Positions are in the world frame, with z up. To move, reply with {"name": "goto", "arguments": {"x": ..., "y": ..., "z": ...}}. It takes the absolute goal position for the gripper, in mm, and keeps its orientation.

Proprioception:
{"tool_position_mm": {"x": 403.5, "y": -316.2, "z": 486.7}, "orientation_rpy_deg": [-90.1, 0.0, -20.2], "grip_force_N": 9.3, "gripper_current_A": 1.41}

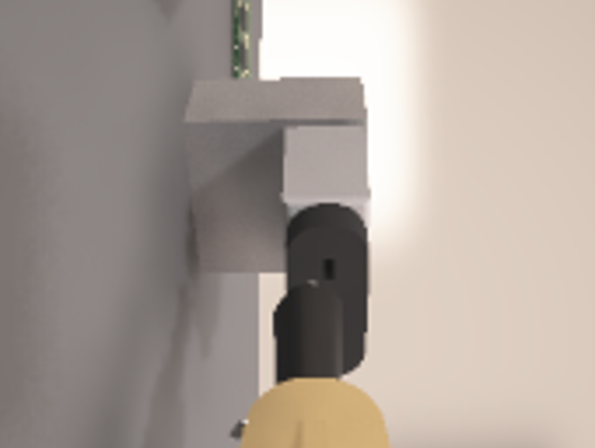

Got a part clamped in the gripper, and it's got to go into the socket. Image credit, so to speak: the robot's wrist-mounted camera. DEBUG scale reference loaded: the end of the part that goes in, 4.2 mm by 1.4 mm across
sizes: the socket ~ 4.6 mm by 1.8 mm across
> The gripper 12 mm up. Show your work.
Now at {"x": 403.5, "y": -316.2, "z": 486.7}
Move by {"x": 0.0, "y": 0.0, "z": 12.0}
x: 403.5 + 0.0 = 403.5
y: -316.2 + 0.0 = -316.2
z: 486.7 + 12.0 = 498.7
Answer: {"name": "goto", "arguments": {"x": 403.5, "y": -316.2, "z": 498.7}}
